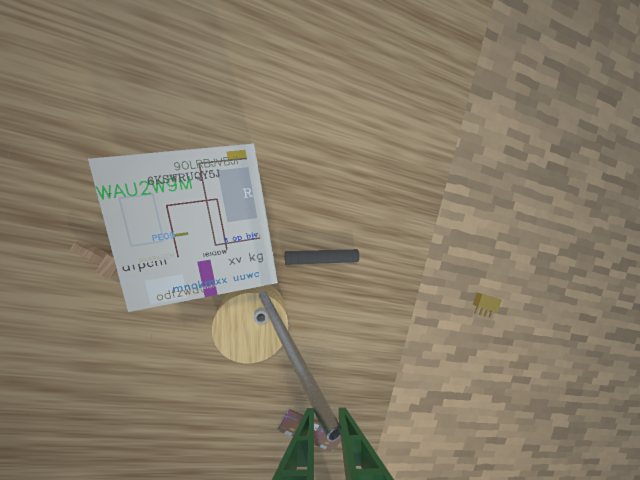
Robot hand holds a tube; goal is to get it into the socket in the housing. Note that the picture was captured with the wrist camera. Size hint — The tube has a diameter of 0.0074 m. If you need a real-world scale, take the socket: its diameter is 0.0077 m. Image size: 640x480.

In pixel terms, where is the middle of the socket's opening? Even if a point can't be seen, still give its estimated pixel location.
[260, 317]
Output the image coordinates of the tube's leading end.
[262, 294]
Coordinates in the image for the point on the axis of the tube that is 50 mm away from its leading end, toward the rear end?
[279, 327]
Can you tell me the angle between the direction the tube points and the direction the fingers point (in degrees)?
30°
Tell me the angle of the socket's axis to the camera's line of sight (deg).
23°
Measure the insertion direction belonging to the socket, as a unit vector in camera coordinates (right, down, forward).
[-0.21, -0.11, 0.97]
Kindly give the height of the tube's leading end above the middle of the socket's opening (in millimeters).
10.9 mm
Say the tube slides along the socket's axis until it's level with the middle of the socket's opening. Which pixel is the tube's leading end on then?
[263, 290]
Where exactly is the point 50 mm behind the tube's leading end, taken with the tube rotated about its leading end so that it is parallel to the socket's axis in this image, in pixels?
[262, 319]
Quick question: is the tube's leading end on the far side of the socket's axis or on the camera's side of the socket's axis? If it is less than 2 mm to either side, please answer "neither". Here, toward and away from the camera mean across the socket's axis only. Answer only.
camera's side
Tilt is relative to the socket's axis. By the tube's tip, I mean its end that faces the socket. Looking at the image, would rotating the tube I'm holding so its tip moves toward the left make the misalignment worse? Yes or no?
Yes
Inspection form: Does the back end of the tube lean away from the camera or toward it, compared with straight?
The back end leans 9° away from the camera.
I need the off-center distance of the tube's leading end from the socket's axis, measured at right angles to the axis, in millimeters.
25.2 mm
